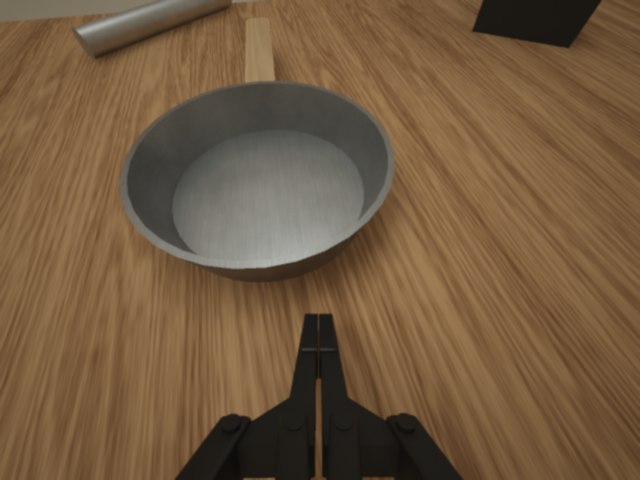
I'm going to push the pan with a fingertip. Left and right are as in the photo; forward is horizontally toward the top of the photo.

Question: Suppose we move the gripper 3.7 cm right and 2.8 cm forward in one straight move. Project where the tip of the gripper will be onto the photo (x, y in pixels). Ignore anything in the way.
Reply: (392, 269)

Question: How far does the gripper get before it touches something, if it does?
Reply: All the way
